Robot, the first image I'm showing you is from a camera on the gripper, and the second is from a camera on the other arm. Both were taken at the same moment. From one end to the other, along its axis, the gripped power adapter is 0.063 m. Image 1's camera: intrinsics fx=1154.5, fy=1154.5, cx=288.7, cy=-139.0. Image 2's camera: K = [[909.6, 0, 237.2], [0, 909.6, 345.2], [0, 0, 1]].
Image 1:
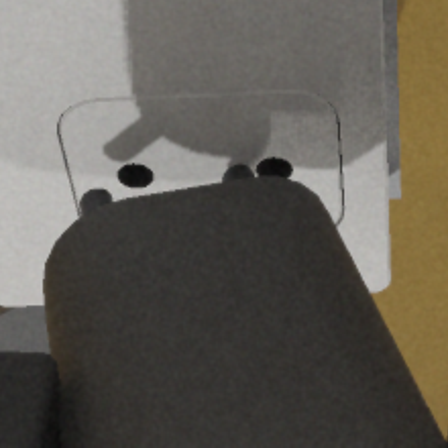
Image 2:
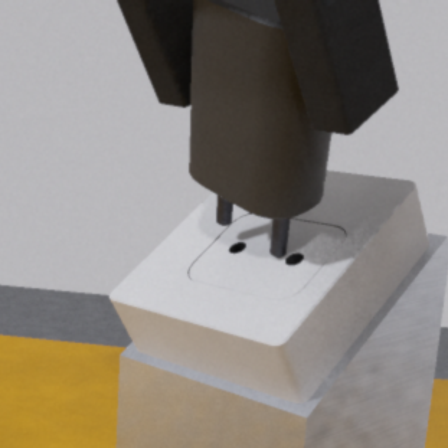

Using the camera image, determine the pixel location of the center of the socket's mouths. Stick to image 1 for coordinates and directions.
(204, 173)
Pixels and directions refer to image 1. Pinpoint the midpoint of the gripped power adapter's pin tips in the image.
(167, 187)
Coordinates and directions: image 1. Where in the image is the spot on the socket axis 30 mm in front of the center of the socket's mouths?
(188, 377)
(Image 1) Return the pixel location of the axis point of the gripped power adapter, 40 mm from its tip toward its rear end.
(236, 413)
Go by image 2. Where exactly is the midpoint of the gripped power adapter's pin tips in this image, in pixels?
(250, 237)
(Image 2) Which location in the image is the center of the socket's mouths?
(265, 253)
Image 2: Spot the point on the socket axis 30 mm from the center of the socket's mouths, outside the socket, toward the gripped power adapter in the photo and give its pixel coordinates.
(228, 155)
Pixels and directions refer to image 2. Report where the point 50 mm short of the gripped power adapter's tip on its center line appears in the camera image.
(265, 52)
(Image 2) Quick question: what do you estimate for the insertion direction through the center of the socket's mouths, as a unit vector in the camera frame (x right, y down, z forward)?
[0.31, 0.71, 0.63]
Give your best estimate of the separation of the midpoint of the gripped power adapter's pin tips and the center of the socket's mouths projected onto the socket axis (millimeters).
3.3 mm
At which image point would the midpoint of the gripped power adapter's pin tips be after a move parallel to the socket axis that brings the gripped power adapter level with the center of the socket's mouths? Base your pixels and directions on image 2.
(254, 247)
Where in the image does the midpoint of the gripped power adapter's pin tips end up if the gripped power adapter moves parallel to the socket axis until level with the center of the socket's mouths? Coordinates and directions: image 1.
(169, 168)
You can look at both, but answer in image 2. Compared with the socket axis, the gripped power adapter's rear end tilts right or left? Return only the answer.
right
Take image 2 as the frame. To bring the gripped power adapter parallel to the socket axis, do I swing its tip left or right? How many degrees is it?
right, 21 degrees
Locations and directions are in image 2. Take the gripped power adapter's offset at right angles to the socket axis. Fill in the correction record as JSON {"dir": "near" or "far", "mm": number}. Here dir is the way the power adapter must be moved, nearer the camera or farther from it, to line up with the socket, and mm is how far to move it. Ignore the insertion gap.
{"dir": "near", "mm": 4.3}
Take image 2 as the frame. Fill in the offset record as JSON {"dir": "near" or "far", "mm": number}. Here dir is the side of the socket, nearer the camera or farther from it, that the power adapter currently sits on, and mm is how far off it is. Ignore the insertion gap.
{"dir": "far", "mm": 4.3}
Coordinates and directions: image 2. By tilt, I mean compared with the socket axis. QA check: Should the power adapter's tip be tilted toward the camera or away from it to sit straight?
The tip should be tilted 4° toward the camera.
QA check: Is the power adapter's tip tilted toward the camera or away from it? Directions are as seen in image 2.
The tip is tilted 4° away from the camera.
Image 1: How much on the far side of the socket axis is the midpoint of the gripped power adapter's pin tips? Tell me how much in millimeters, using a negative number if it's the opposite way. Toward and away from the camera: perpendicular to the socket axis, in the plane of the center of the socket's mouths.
-0.3
